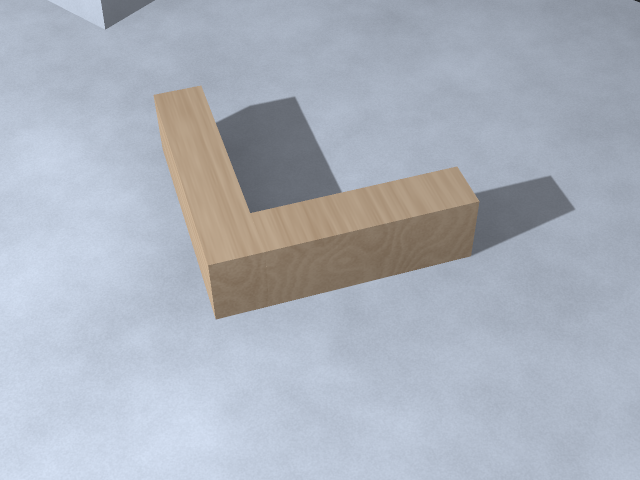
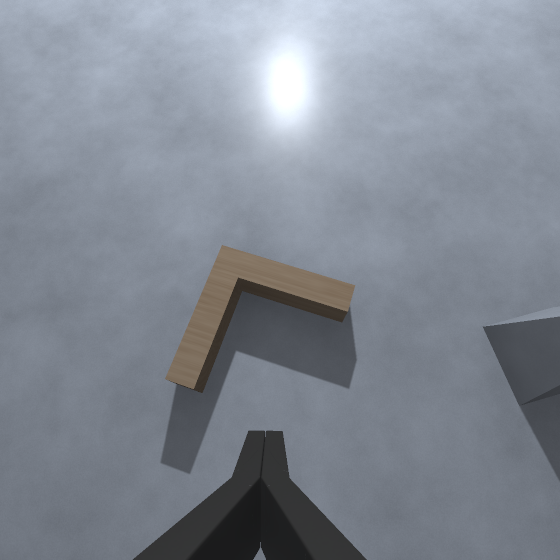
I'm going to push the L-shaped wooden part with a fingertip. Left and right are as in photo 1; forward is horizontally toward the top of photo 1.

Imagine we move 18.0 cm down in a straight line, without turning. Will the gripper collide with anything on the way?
Yes.
